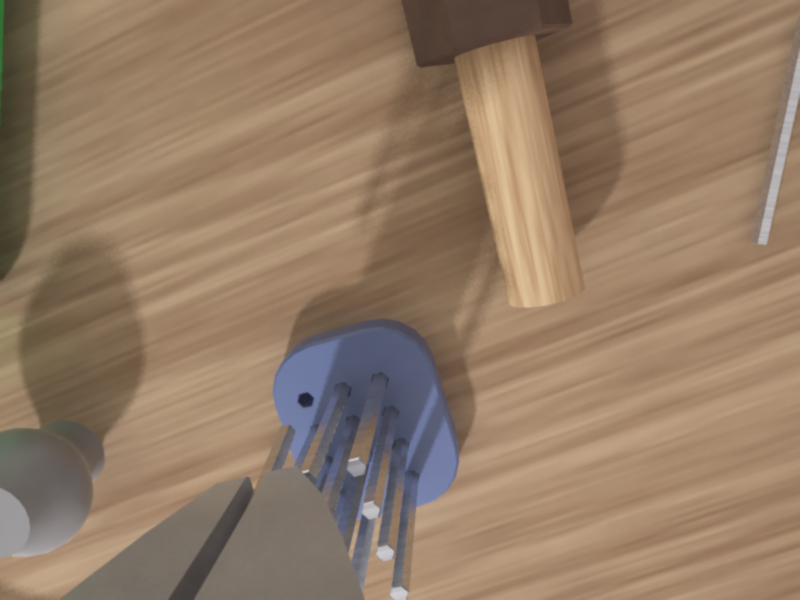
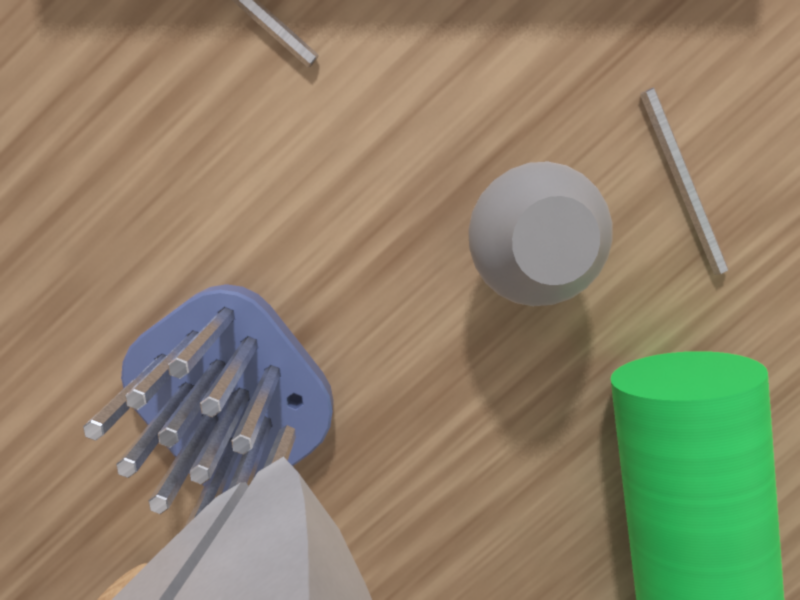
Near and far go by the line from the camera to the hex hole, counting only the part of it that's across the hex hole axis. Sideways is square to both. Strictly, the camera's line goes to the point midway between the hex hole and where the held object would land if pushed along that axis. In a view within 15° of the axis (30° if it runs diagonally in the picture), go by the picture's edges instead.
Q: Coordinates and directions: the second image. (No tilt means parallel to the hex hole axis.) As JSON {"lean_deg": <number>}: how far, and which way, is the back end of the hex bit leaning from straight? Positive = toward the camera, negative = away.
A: {"lean_deg": -3.0}
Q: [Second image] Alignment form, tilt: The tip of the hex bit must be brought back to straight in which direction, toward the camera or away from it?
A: The tip must be brought back 3.0° away from the camera.
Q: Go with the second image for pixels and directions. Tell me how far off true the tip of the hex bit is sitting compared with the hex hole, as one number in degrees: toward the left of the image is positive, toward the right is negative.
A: -2.5°
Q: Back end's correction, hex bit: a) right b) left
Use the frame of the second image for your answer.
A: a
